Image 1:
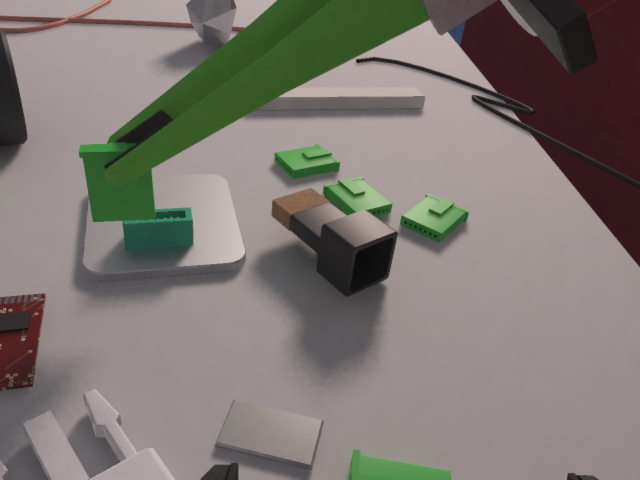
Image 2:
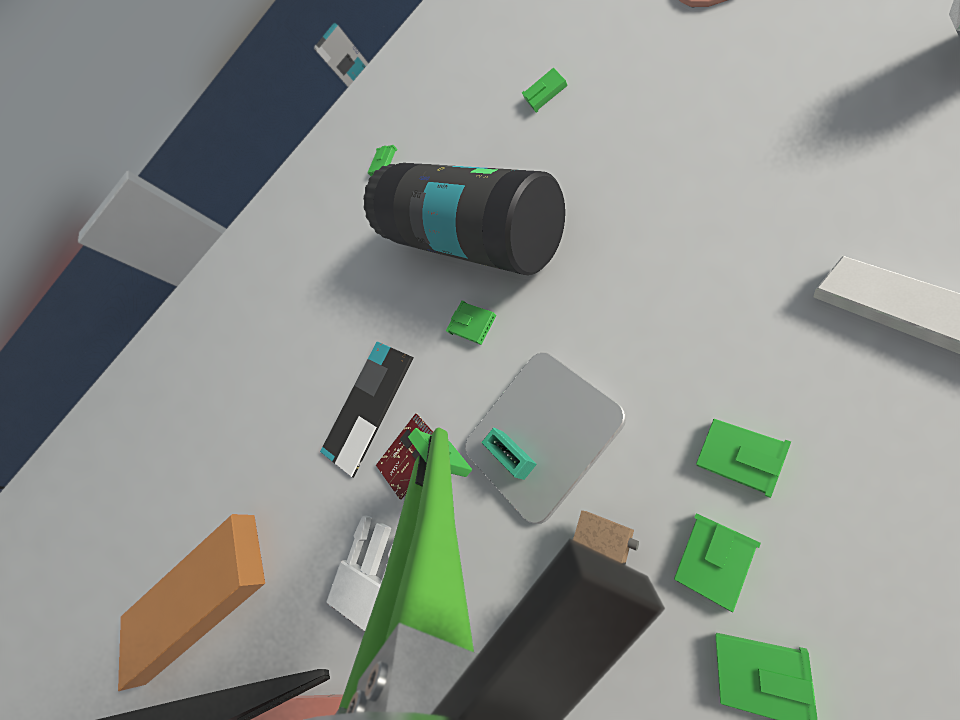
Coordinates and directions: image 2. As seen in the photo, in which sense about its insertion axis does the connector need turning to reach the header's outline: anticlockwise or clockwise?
anticlockwise
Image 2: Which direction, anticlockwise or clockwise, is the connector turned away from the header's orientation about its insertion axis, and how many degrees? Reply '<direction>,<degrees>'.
clockwise,2
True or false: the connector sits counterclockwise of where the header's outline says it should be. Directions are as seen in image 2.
False.
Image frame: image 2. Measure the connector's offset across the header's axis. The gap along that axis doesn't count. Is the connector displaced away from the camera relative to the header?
Yes
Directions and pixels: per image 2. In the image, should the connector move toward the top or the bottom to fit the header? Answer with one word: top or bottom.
top
